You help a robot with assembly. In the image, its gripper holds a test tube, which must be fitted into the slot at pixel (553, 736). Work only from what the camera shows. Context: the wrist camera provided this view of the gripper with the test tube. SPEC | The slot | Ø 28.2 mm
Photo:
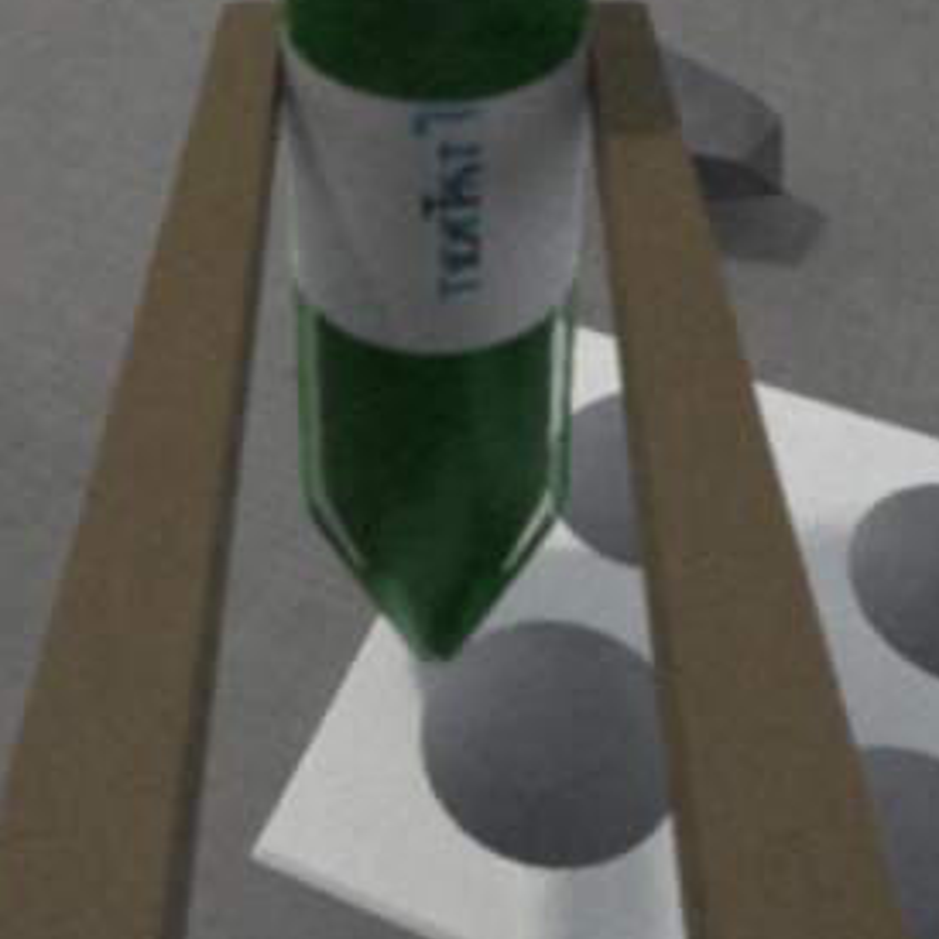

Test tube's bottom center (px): (435, 635)
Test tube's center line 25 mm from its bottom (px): (435, 470)
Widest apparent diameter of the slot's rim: 269 px
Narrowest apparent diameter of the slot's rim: 245 px
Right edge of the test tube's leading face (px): (466, 636)
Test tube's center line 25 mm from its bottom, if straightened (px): (435, 470)
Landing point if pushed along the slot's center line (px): (435, 653)
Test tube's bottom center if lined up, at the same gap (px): (554, 717)
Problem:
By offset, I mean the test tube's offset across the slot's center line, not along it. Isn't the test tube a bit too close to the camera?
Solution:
No
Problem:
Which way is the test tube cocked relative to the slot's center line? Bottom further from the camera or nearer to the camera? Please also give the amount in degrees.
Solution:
0°
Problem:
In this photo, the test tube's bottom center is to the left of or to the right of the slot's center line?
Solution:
Left
